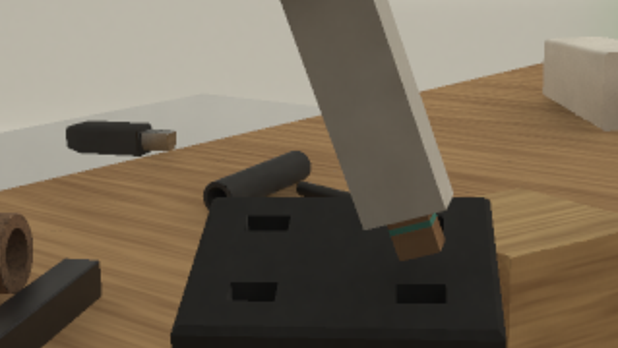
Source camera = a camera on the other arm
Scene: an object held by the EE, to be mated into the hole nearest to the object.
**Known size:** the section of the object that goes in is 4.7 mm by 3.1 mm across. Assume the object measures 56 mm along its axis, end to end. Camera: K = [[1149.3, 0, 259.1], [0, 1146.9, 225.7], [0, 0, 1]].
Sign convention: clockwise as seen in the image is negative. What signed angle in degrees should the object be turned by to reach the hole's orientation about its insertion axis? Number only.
10
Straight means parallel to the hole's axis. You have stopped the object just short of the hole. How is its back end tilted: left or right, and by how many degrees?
Left, 19°
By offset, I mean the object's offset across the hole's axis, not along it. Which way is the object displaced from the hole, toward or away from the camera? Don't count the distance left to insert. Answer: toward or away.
away
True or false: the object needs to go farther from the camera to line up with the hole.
False
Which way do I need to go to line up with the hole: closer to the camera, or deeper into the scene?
Closer to the camera.
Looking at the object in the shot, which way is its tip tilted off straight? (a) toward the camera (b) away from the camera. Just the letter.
a
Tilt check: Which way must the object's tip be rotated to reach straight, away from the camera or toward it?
The tip must be rotated 11° away from the camera.
